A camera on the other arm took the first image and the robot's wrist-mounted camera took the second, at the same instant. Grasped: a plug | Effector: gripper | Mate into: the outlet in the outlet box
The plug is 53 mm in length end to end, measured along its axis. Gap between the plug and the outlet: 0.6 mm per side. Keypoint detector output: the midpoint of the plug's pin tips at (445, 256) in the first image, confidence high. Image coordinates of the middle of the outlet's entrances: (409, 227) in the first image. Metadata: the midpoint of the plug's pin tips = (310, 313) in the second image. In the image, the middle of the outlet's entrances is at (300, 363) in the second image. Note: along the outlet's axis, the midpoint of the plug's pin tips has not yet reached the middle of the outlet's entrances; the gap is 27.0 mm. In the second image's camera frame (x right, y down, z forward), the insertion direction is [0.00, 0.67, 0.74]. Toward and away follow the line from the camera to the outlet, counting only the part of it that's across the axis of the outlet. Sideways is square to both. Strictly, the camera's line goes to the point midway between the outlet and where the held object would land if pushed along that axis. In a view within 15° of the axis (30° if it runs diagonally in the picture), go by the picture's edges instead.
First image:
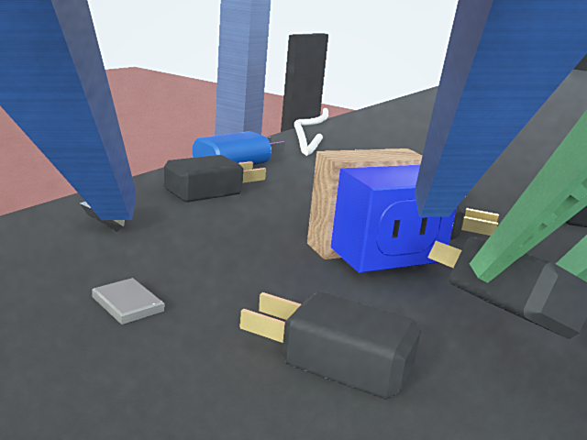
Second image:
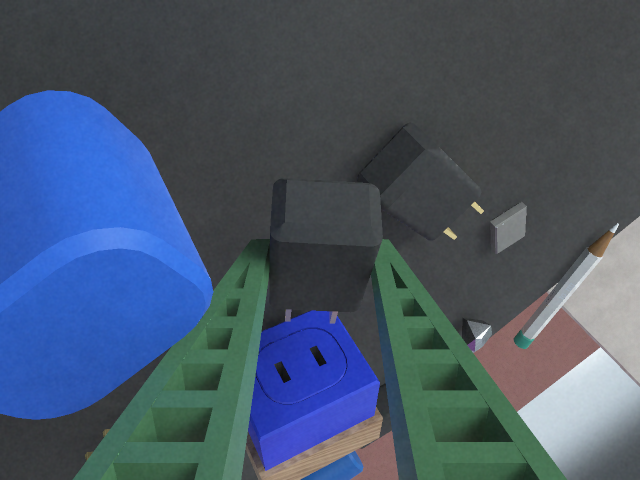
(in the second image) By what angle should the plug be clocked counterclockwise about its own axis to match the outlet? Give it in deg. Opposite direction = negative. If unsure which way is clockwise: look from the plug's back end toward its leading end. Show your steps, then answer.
Across its leading end, its midline runs from (285, 311) to (334, 314)
Matched to the outlet, that would run from (287, 322) to (331, 303)
So it's rolled about 27° clockwise
Final answer: 27
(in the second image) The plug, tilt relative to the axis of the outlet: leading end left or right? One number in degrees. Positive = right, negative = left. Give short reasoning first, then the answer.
Leading end at (310, 313)
50 mm back along its center line: (326, 210)
If it were straight, that would be at (307, 182)
The difference has a component of 18.0 px right
At about 4.65 px/mm, that's 18.0 / 4.65 = 3.9 mm
Its back end leans asin(3.9 / 50) = 4° that way, so its leading end points left
Final answer: -4
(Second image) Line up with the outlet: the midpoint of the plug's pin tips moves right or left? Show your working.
Leading end at (310, 313), outlet at (300, 363)
Gap along the axis ≈ 27.0 mm
Pushed straight in, it lands at (311, 360)
Its miss has a component of 10.9 px right
Scale that way ≈ 3.1 px/mm
Offset = 10.9 / 3.1 = 3.5 mm
Final answer: Left
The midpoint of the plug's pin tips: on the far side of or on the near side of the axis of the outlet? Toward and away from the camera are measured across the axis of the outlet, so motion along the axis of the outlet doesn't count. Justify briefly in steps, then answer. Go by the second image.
The second image: leading end at (310, 313), outlet at (300, 363)
The first image: leading end at (445, 256), outlet at (409, 227)
Let g be the gap along the axis, d the offset away from the second image's camera, and s the offset to the right in the second image
s ≈ 3.5 mm
In the second image it looks 14.0 mm out along the axis: 0.49 g + 0.87 d - 0.02 s = 14.0
In the first image it looks 15.6 mm out along the axis: 0.67 g + 0.09 d - 0.73 s = 15.6
Solving: g = 27.0 mm, d = 1.0 mm
Final answer: Far side
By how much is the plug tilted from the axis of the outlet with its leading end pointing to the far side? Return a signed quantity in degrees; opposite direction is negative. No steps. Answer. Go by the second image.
9
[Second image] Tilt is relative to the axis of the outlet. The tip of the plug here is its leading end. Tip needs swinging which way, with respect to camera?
Toward the camera.
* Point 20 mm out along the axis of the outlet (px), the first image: (441, 248)
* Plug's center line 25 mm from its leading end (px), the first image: (496, 276)
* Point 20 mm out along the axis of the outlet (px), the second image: (298, 329)
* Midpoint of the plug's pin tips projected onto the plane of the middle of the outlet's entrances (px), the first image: (402, 226)
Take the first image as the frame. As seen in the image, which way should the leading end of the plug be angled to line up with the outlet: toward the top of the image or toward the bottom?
top
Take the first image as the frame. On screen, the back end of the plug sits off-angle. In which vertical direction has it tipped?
Up
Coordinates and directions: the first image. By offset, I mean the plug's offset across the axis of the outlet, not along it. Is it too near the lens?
Yes
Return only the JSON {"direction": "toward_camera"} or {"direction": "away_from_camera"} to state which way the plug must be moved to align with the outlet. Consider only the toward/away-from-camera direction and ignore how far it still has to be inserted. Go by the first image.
{"direction": "away_from_camera"}
